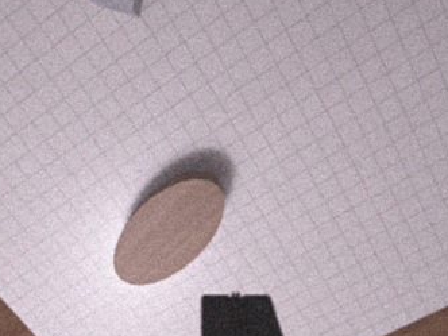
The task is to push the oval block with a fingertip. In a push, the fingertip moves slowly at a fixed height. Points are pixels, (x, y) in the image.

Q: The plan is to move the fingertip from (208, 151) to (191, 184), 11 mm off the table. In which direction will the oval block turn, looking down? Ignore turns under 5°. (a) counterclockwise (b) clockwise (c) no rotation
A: c
